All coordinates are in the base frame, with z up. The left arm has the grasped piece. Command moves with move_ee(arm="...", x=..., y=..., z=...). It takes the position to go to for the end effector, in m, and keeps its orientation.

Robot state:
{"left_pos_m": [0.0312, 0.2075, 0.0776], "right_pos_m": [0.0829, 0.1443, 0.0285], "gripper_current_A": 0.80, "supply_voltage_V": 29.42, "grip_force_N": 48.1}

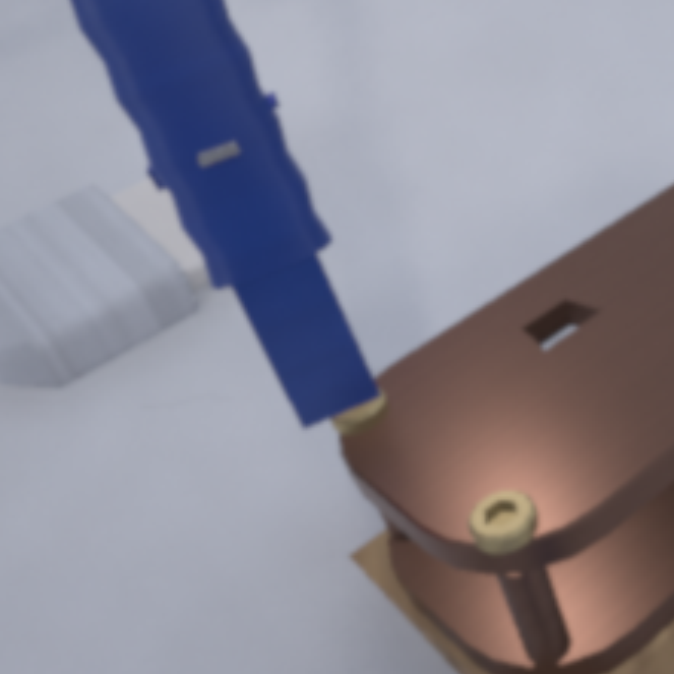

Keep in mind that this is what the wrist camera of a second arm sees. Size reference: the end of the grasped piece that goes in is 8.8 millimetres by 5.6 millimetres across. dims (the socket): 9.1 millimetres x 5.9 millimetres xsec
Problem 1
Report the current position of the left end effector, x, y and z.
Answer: [0.0312, 0.2075, 0.0776]

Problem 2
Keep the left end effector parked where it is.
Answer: move_ee(arm="left", x=0.0312, y=0.2075, z=0.0776)
